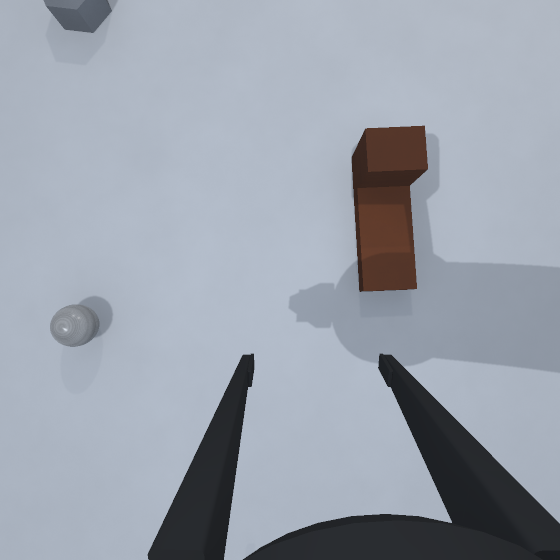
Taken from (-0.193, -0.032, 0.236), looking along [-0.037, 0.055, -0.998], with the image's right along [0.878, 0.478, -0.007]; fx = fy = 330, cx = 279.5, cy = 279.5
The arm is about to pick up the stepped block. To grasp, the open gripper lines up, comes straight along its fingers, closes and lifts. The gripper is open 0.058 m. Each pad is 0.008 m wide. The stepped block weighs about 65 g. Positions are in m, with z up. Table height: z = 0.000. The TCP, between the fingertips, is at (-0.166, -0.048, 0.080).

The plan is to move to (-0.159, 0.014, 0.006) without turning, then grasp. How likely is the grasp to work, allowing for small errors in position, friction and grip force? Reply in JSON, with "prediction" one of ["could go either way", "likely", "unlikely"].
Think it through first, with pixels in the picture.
Open fingertips: (315, 268) and (398, 268)
Their height above the table: 0.006 m
Way in: a finger hits the stepped block at (403, 276).
Answer: {"prediction": "unlikely"}

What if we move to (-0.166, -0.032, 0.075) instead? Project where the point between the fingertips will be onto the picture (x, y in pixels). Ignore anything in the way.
(331, 329)

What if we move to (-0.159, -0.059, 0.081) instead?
(318, 388)

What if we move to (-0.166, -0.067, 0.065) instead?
(295, 388)

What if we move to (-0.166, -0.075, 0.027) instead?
(287, 384)
